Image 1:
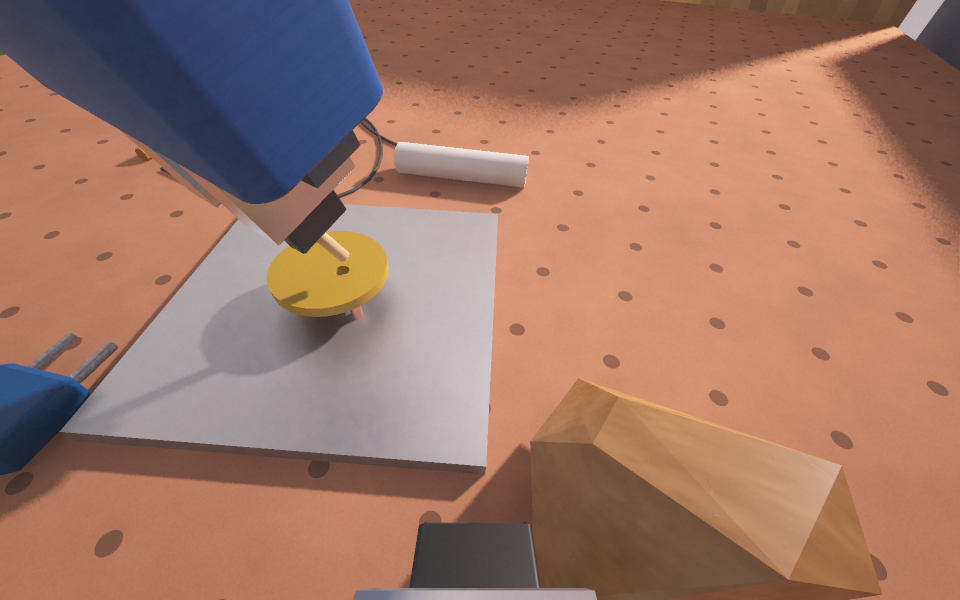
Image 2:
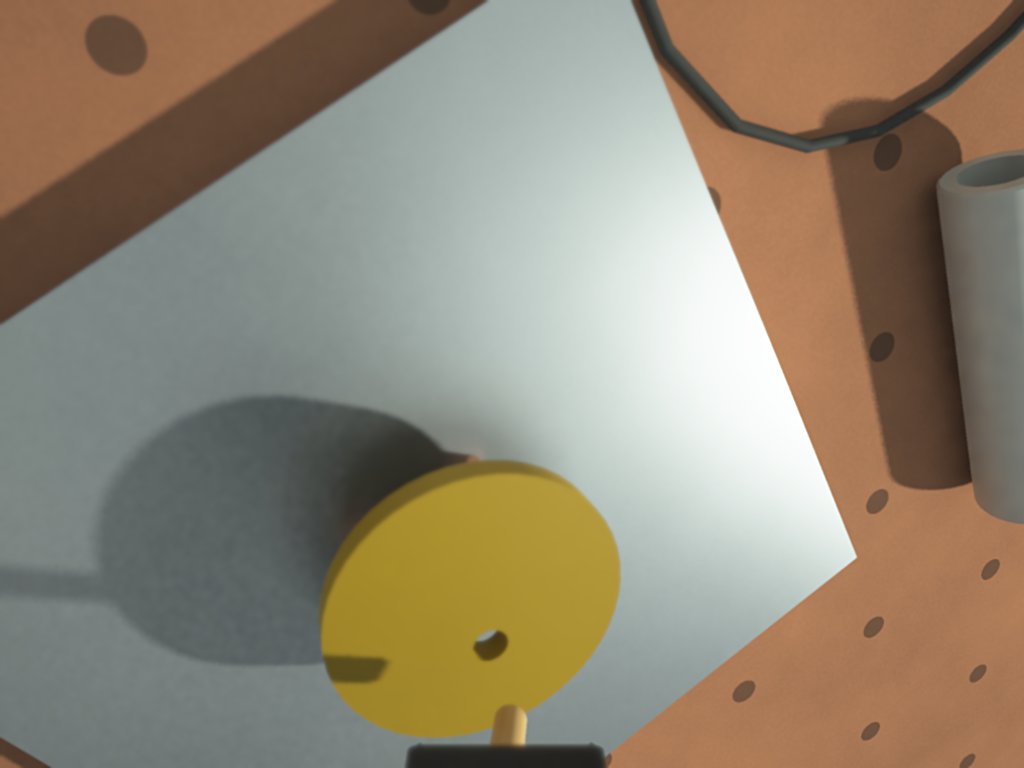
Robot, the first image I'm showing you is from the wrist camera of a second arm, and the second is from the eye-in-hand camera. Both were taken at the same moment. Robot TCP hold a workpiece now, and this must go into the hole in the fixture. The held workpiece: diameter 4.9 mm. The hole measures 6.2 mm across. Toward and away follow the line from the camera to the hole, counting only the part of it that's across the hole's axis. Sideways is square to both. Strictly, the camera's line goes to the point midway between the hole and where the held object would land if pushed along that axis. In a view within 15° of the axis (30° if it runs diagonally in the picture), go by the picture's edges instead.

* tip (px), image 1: (345, 257)
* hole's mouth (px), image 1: (342, 270)
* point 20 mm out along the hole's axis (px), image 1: (330, 233)
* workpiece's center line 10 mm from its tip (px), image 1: (328, 243)
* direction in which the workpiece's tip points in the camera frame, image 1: [0.40, 0.48, 0.78]
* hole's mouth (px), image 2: (490, 645)
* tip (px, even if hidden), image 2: (510, 716)
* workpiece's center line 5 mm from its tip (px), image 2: (508, 737)
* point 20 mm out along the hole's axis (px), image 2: (534, 745)
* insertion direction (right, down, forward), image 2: [-0.33, -0.33, 0.89]
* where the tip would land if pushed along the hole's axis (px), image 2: (491, 670)
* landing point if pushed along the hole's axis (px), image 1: (350, 275)

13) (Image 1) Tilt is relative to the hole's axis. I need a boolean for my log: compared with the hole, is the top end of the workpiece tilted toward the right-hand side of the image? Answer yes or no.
no

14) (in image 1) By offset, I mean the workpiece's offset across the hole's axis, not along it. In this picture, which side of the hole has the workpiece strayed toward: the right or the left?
It has strayed toward the right.

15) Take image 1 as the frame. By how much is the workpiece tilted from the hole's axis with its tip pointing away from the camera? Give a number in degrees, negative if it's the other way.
0.4

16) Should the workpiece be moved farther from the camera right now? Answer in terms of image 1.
Yes

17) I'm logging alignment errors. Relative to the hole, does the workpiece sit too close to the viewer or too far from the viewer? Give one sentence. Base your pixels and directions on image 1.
It sits too close to the viewer.
